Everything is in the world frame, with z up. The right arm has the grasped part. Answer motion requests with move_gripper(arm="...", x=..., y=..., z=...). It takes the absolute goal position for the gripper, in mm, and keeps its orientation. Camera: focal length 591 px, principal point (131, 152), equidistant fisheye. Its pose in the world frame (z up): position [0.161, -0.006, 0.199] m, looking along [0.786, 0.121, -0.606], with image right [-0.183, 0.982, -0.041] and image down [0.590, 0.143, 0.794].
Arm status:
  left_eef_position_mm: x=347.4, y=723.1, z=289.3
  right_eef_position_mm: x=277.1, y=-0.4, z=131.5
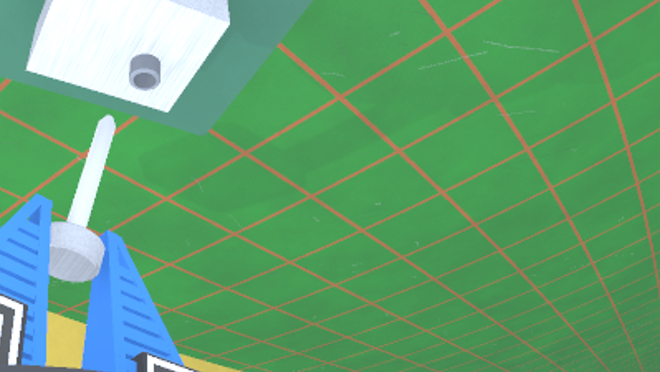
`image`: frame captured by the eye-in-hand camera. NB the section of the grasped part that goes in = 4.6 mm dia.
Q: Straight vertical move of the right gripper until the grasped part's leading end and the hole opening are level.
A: move_gripper(arm="right", x=277.1, y=-0.4, z=115.7)
